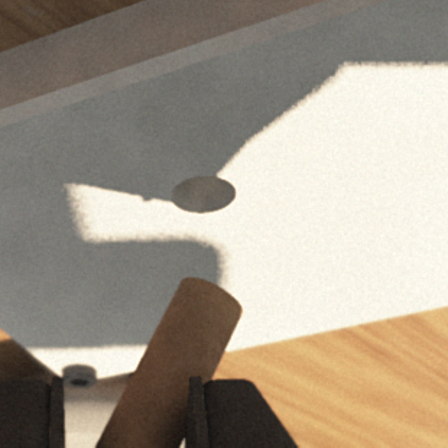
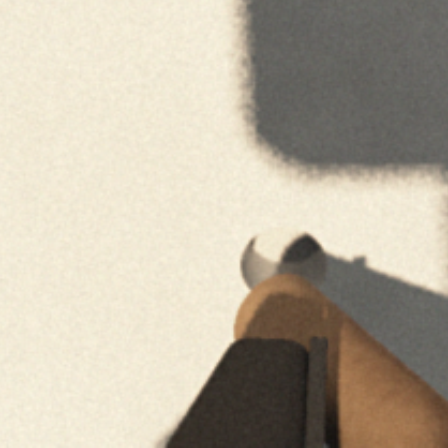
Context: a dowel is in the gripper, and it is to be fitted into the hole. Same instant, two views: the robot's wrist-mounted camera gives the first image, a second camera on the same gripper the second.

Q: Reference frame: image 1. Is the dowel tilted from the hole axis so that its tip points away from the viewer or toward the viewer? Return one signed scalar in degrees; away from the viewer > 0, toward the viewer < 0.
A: -2

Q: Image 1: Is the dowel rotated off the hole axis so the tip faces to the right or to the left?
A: Right

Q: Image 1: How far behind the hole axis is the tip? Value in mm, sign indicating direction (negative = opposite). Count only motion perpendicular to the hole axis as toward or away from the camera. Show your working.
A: Image 1: tip at (211, 297), hole at (203, 195)
Image 2: tip at (277, 319), hole at (284, 265)
Let g be the gap along the axis, d the offset away from image 1's camera, and s the offset to the right in image 1
s ≈ -0.2 mm
In image 1 it looks 13.0 mm out along the axis: 0.83 g + 0.56 d = 13.0
In image 2 it looks 4.7 mm out along the axis: 0.51 g - 0.85 d + 0.13 s = 4.7
Solving: g = 13.8 mm, d = 2.7 mm
Answer: 2.7

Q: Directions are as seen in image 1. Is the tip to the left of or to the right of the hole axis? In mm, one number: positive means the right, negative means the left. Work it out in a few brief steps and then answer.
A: Tip at (211, 297), hole at (203, 195)
Gap along the axis ≈ 13.9 mm
Pushed straight in, it lands at (203, 206)
Its miss has a component of 1.4 px to the left
Scale that way ≈ 7.34 px/mm
Offset = 1.4 / 7.34 = 0.2 mm
Answer: -0.2
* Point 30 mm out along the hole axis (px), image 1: (223, 414)
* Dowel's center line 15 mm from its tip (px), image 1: (159, 403)
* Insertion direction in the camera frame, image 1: [0.00, -0.76, 0.65]
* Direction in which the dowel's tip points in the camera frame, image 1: [0.48, -0.73, 0.49]
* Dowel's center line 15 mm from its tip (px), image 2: (359, 398)
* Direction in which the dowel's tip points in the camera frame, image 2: [-0.52, -0.17, 0.84]
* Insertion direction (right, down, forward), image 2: [-0.04, -0.28, 0.96]
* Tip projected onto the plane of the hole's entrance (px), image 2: (283, 241)
